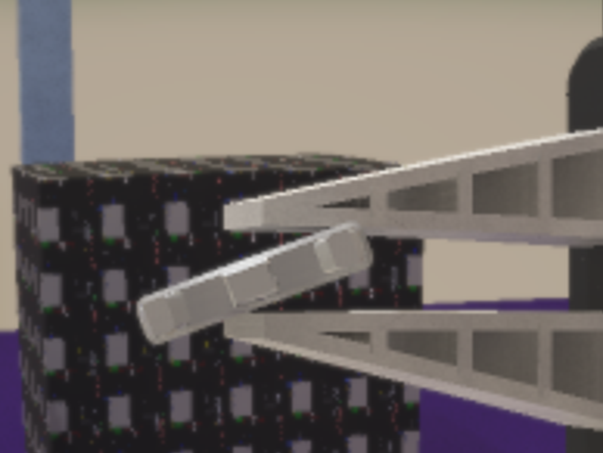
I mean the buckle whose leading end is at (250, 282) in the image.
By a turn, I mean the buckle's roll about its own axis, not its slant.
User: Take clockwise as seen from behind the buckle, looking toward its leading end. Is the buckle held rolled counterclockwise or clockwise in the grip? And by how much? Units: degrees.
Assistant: Clockwise, 20°
